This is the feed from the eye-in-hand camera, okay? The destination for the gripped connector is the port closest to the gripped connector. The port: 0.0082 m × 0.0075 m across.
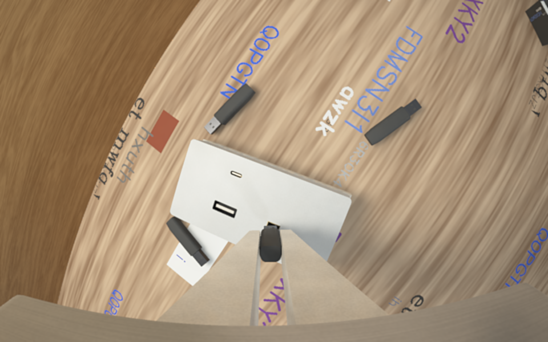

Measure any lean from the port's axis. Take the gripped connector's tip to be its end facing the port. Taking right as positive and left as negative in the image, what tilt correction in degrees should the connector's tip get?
12°
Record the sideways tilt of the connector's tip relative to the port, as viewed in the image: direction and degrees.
Left, 12°
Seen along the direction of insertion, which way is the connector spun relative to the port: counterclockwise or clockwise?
It's spun counterclockwise.
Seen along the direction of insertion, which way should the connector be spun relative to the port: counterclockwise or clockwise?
It should be spun clockwise.
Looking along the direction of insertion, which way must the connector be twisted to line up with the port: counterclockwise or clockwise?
clockwise
